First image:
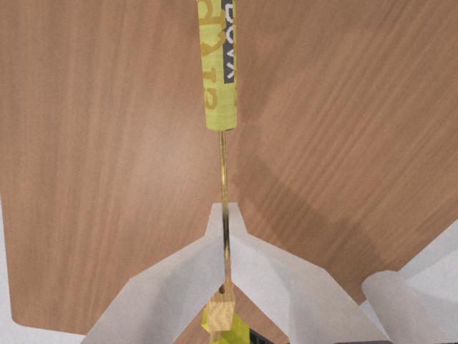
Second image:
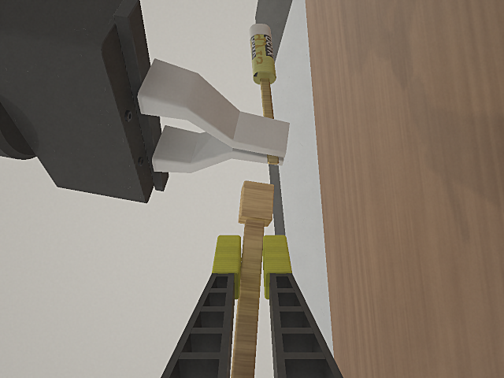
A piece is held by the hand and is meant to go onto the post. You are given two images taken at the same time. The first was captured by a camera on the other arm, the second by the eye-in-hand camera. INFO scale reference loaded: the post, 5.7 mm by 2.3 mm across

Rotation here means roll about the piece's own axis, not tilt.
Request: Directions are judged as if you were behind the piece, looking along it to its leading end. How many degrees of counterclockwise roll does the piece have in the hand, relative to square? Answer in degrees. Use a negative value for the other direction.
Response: -9.7
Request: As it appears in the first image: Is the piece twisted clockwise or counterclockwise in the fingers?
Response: Counterclockwise
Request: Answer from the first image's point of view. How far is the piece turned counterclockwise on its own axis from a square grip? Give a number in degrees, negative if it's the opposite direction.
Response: 9.7
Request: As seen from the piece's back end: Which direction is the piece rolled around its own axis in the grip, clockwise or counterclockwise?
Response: Clockwise
